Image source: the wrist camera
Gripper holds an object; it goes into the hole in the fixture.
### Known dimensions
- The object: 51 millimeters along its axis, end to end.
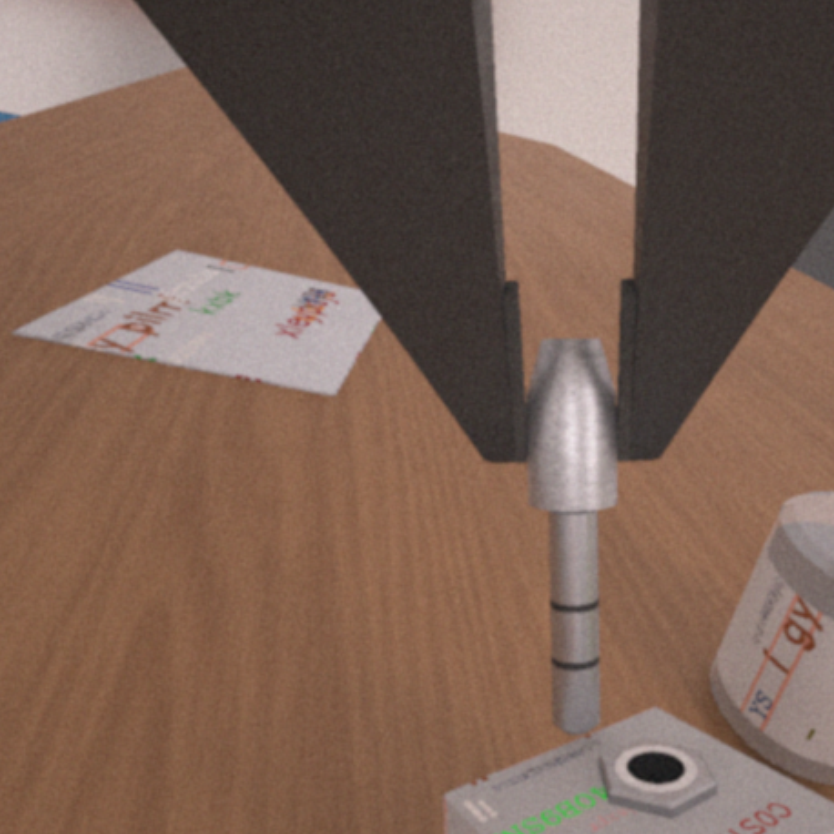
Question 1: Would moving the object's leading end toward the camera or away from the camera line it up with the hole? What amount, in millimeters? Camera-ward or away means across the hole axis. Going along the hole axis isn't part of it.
Toward, 9 mm
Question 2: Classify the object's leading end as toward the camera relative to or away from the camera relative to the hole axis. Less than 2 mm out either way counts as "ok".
Away
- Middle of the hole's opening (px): (655, 767)
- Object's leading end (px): (576, 726)
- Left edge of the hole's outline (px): (626, 766)
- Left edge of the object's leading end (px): (559, 725)
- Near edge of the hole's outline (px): (657, 785)
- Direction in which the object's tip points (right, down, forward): [0.02, 1.00, 0.09]
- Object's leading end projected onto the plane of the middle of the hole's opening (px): (576, 727)
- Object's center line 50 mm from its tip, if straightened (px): (570, 345)
